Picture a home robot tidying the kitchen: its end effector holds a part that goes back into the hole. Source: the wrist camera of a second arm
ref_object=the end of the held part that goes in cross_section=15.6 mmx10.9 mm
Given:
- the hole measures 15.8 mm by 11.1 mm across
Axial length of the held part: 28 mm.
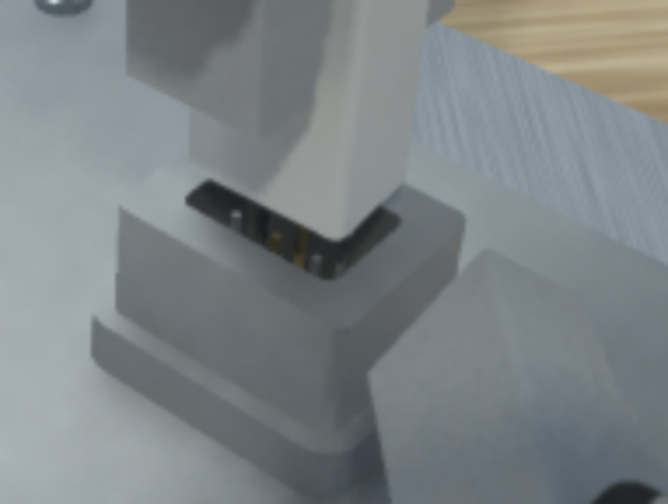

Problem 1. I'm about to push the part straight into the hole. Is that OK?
Yes. It's lined up and straight, so slide it straight in.
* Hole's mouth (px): (292, 210)
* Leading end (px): (295, 172)
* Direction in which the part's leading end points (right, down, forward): [0.00, 0.79, 0.61]
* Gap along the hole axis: 4.1 mm
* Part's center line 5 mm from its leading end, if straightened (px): (300, 124)
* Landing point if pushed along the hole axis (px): (291, 209)
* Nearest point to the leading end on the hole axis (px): (296, 172)
